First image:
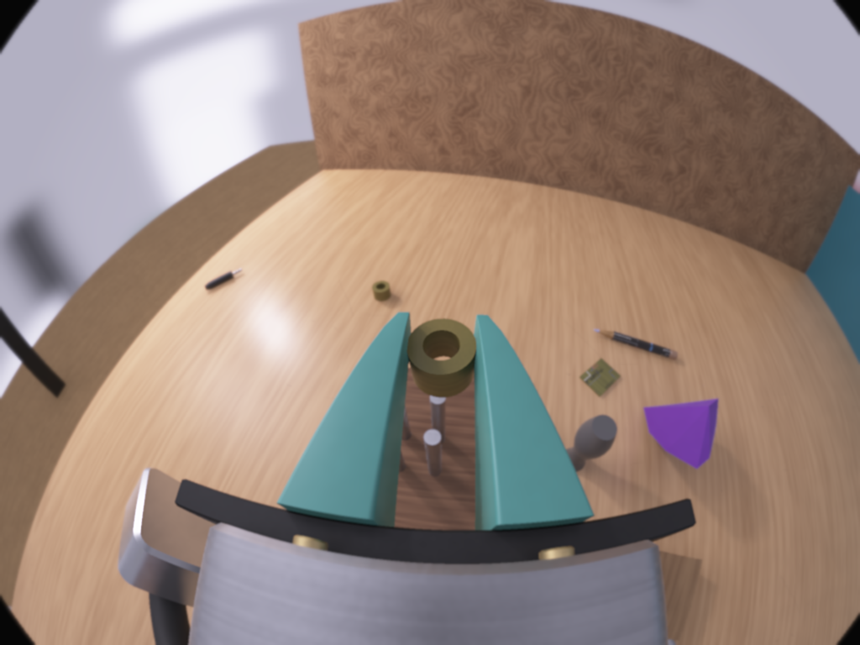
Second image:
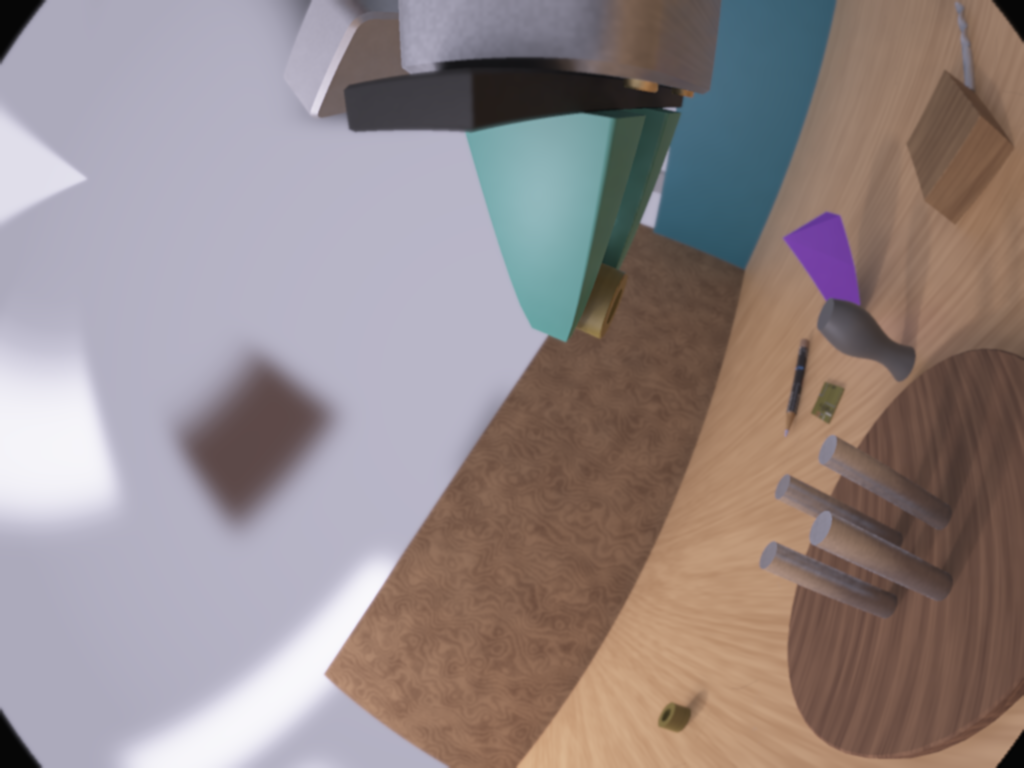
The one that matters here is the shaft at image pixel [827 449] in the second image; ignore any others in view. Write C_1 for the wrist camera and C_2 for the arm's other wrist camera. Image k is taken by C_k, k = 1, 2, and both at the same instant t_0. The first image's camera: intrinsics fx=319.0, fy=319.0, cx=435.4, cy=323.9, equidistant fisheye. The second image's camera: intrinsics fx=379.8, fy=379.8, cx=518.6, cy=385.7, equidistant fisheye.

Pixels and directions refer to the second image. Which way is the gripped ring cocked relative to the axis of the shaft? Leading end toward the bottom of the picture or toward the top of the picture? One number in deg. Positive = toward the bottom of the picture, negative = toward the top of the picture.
1
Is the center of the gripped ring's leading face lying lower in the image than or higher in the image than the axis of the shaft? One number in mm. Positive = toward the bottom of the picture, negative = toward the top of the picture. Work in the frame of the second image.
-9
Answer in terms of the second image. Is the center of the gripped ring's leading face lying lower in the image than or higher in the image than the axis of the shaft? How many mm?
Higher, 9 mm
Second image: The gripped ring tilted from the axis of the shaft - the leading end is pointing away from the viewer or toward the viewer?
Away
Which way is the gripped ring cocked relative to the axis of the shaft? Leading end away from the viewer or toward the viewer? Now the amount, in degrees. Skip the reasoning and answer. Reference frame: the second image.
Away, 3°
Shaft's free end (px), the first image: x=432, y=437
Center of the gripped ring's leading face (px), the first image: x=443, y=370
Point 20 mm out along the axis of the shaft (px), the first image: x=431, y=418
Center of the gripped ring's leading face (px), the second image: x=614, y=306
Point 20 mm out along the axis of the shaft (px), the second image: x=766, y=417
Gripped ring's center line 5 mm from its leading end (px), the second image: x=596, y=298
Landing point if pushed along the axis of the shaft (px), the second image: x=843, y=417
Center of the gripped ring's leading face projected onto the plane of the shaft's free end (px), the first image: x=443, y=451
